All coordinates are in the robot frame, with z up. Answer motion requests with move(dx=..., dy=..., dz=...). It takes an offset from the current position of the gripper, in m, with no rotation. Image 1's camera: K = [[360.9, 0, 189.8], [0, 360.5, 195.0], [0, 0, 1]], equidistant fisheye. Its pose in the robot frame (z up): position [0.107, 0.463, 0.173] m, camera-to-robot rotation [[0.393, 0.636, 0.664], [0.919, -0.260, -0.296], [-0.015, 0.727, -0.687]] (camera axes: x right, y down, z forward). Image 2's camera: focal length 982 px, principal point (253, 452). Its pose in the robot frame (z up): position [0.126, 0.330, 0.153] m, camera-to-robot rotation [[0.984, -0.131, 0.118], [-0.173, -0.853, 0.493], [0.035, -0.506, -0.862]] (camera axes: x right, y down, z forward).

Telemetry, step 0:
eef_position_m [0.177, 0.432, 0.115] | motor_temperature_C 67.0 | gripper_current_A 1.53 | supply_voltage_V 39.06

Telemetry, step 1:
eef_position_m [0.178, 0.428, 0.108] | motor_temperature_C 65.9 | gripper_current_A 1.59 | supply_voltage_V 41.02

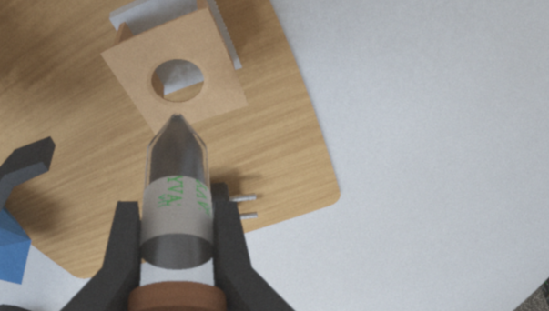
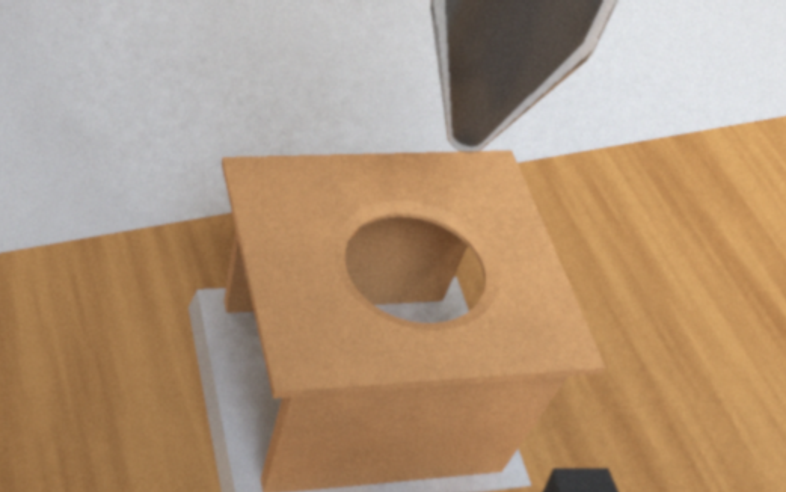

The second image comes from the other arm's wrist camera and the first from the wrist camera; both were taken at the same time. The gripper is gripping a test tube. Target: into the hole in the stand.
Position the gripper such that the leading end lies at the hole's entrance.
move(dx=-0.002, dy=0.000, dz=-0.024)
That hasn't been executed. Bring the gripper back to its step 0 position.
move(dx=-0.001, dy=0.004, dz=0.007)
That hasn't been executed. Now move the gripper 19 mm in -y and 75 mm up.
move(dx=0.000, dy=-0.019, dz=0.075)
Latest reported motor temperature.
65.9 C
